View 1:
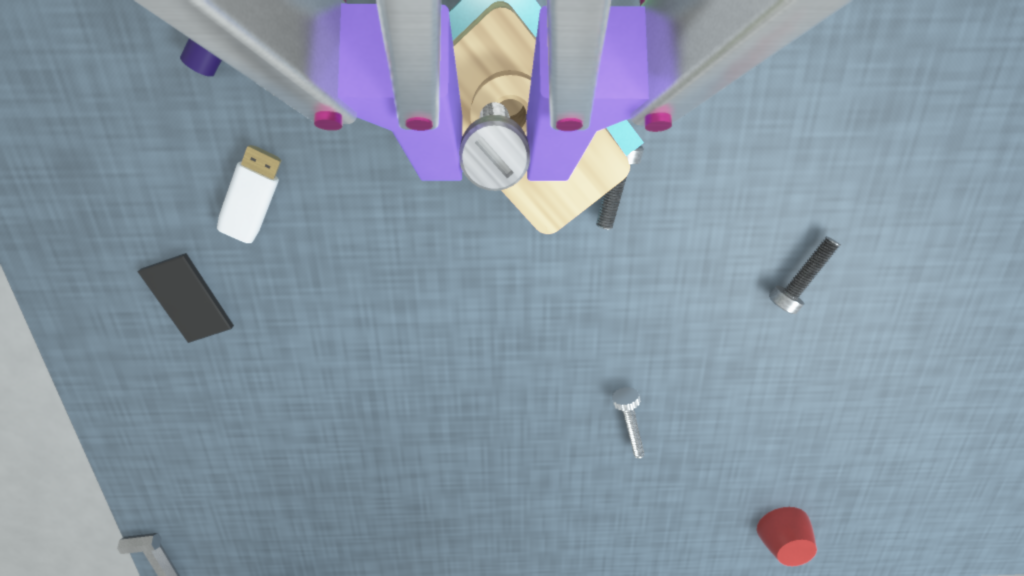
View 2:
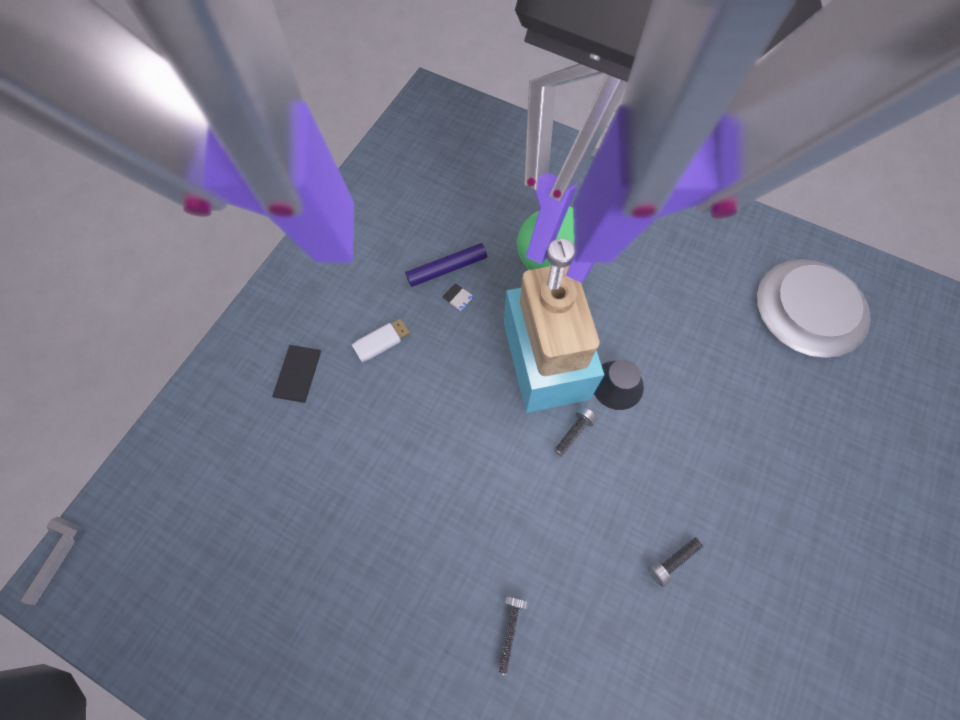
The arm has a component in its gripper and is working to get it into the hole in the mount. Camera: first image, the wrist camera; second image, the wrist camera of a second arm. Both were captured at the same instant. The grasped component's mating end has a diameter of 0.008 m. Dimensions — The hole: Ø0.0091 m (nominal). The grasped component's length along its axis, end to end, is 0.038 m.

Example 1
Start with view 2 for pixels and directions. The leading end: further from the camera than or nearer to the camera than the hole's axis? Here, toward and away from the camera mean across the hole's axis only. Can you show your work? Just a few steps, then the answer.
View 2: leading end at [553, 284], hole at [558, 291]
View 1: leading end at [494, 116], hole at [510, 117]
Let g be the gap along the axis, d the offset away from view 2's camera, and s the offset to the right in view 2
s ≈ -4.0 mm
In view 2 it looks 3.3 mm out along the axis: 0.5 g + 0.86 d + 0.01 s = 3.3
In view 1 it looks -0.5 mm out along the axis: 0.22 g - 0.97 d - 0.13 s = -0.5
Solving: g = 3.5 mm, d = 1.8 mm
=> further
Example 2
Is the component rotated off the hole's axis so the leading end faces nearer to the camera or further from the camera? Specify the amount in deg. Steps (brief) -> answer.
Leading end at [553, 284]
30 mm back along its center line: [559, 257]
If it were straight, that would be at [560, 257]
The difference has a component of 0.3 px nearer to the camera
At about 1.54 px/mm, that's 0.3 / 1.54 = 0.2 mm
Its back end leans asin(0.2 / 30) = 0° that way
=> 0 degrees
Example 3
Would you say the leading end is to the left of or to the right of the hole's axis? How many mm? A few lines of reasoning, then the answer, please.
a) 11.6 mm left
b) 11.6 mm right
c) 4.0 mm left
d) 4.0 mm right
Leading end at [553, 284], hole at [558, 291]
Gap along the axis ≈ 3.4 mm
Pushed straight in, it lands at [552, 287]
Its miss has a component of 6.6 px to the left
Scale that way ≈ 1.65 px/mm
Offset = 6.6 / 1.65 = 4.0 mm
=> c
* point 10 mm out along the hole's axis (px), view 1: [511, 125]
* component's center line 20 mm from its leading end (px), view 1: [494, 136]
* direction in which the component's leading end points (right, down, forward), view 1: [-0.03, -0.48, 0.88]
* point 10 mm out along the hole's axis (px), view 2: [560, 283]
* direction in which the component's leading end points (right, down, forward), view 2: [0.01, 0.37, 0.93]
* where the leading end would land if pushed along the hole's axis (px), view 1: [494, 113]
